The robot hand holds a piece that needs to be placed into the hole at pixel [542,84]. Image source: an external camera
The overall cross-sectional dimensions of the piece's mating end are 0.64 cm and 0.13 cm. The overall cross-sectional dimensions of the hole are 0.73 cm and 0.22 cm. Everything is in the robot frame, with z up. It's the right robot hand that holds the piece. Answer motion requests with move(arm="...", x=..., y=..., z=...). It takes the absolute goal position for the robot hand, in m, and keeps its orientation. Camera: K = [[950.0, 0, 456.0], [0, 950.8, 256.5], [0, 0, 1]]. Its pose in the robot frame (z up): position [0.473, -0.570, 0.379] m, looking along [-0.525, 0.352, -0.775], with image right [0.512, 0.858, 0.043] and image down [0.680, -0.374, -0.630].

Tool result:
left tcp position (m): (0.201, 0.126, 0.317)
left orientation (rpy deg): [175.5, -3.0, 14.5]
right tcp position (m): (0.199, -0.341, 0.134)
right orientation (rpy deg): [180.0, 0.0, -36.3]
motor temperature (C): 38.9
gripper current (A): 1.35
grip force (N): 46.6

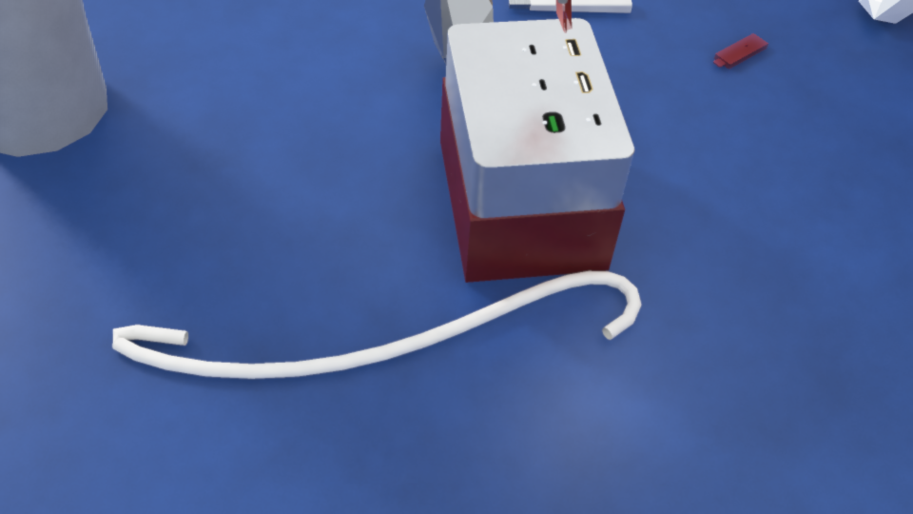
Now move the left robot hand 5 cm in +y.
move(arm="left", x=0.201, y=0.176, z=0.317)
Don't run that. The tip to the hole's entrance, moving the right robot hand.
move(arm="right", x=0.202, y=-0.351, z=0.107)
